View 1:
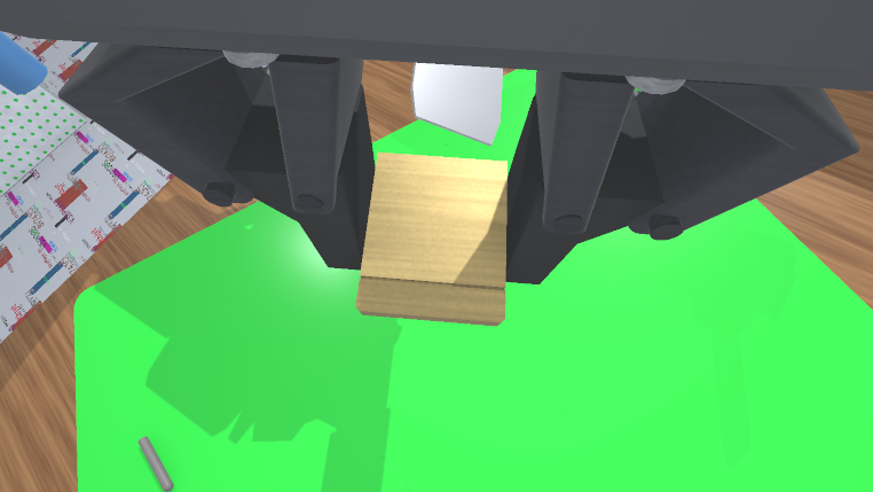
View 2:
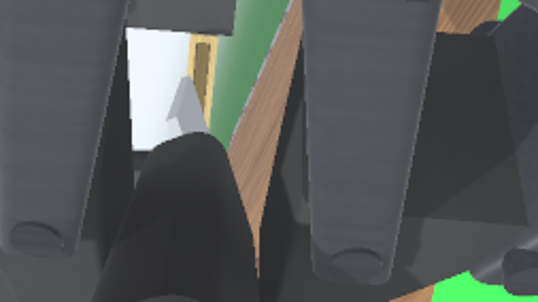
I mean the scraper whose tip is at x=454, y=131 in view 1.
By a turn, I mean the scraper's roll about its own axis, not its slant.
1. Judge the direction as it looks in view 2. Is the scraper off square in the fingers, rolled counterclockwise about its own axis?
yes
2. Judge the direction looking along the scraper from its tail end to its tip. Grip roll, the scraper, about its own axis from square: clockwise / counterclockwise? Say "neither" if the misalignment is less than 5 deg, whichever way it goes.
counterclockwise
